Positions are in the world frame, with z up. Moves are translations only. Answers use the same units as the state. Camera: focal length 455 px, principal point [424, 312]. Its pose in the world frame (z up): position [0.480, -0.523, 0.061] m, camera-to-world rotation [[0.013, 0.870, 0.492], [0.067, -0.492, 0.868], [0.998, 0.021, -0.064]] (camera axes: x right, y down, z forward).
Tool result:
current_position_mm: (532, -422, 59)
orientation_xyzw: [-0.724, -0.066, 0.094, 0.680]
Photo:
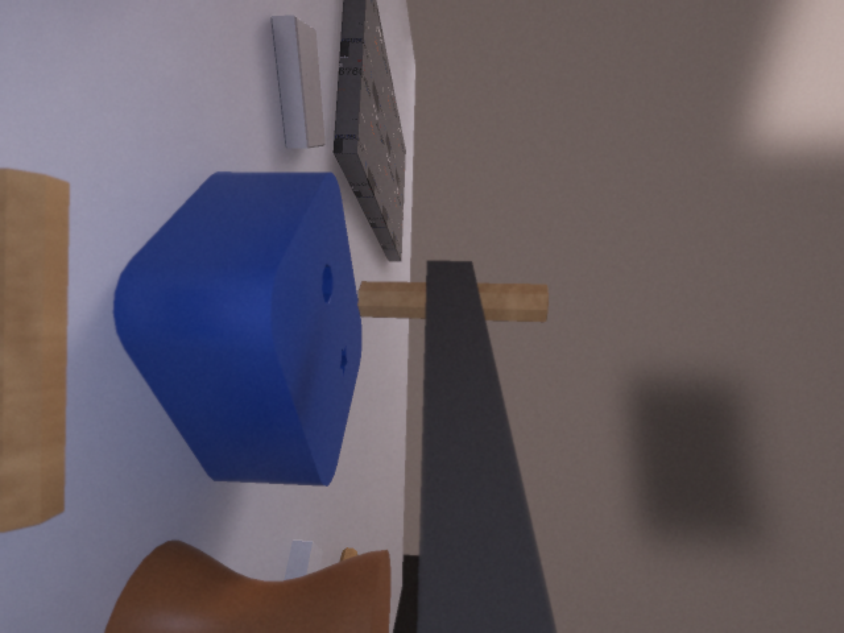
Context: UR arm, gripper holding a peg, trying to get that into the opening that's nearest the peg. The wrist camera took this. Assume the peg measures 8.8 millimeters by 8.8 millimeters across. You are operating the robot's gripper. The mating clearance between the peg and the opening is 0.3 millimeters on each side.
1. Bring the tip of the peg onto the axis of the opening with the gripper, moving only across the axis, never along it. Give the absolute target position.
(529, -420, 59)
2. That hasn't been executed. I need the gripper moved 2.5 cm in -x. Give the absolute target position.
(507, -422, 59)
